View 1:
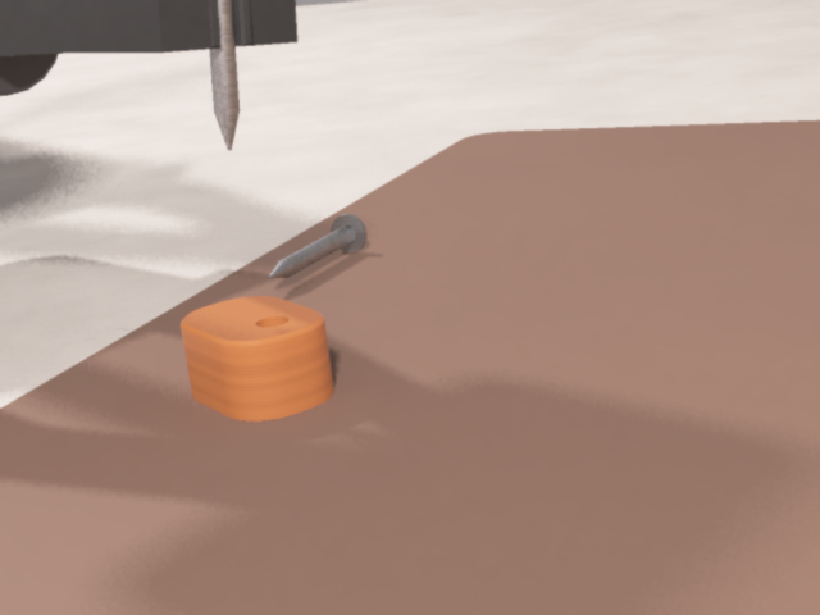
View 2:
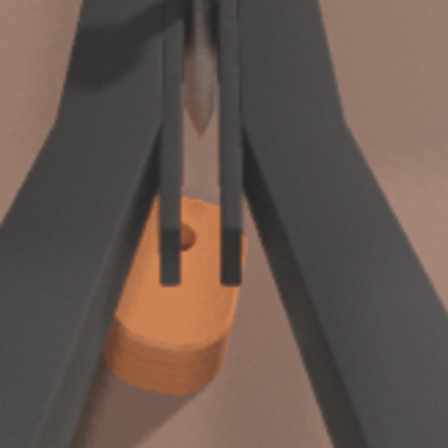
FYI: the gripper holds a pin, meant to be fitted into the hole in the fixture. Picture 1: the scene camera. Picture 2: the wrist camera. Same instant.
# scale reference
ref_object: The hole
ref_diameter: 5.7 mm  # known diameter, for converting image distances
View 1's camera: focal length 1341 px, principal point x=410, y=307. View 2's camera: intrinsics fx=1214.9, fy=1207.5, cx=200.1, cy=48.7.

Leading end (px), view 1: x=229, y=150
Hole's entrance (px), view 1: x=272, y=321
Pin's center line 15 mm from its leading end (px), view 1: x=223, y=57
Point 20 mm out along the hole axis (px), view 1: x=255, y=207
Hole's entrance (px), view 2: x=178, y=236
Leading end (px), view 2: x=200, y=135
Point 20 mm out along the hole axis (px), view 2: x=189, y=157
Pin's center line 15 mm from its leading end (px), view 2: x=200, y=61
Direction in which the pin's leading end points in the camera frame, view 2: [0.00, 0.69, 0.72]
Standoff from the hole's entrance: 29.5 mm
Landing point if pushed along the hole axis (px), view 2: x=182, y=256
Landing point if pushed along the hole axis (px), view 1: x=254, y=320
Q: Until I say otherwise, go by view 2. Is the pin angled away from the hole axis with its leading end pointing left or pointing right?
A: Right
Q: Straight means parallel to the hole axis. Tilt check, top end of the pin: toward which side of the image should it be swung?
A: Right
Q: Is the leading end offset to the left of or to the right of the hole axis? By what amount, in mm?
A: Right, 1.1 mm
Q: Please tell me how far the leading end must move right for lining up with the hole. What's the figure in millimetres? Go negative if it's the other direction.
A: -1.1
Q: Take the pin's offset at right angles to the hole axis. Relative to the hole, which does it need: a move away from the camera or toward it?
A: away
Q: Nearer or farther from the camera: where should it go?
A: farther
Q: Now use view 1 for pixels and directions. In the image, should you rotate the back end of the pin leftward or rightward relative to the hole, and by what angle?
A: Leftward, 4.3°
